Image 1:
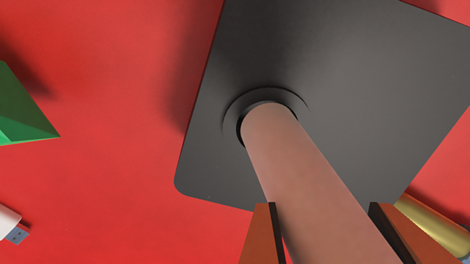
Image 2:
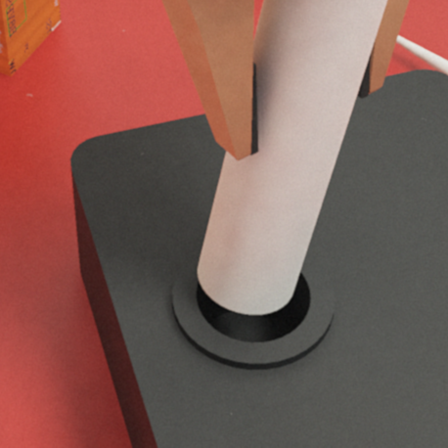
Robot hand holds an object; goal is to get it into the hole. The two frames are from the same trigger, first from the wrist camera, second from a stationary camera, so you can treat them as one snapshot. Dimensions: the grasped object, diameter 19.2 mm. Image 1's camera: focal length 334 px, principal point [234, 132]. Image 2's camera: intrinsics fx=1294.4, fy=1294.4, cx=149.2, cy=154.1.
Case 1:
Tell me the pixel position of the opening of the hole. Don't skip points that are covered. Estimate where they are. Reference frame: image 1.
[267, 129]
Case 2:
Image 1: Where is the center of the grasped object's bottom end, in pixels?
[267, 128]
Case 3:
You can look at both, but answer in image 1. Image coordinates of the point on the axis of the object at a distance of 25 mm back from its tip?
[292, 171]
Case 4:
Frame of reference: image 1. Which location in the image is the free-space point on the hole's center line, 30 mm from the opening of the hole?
[276, 183]
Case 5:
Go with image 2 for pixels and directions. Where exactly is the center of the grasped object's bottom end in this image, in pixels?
[246, 277]
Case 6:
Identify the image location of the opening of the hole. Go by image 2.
[253, 294]
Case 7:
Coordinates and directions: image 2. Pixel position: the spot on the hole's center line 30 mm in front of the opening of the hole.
[260, 194]
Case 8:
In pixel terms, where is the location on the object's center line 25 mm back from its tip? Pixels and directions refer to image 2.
[272, 183]
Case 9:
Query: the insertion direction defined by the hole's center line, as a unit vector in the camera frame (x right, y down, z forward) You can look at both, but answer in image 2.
[0.02, 0.67, 0.74]
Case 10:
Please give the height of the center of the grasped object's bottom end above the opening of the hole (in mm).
3
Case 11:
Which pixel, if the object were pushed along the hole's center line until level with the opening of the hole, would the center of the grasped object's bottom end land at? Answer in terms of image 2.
[245, 287]
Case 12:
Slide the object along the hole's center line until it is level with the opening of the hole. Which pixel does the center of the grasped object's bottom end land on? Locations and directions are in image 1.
[267, 123]
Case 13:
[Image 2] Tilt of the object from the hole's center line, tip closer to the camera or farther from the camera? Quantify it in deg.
7 deg closer
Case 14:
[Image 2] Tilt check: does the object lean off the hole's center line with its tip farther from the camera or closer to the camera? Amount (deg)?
7 deg closer
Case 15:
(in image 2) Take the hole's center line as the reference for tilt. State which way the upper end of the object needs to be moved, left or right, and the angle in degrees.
Left, 8 degrees
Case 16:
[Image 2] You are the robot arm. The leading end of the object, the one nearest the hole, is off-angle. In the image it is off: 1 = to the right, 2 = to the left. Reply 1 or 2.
2
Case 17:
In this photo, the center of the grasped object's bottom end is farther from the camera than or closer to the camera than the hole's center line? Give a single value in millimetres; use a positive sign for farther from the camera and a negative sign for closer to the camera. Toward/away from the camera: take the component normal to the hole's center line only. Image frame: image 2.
+2
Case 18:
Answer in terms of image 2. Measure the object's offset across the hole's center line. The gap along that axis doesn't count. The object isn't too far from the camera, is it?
Yes, it is.
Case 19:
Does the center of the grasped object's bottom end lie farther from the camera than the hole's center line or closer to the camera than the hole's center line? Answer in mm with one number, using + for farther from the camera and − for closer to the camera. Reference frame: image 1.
-2
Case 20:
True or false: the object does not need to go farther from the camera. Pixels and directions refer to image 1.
False
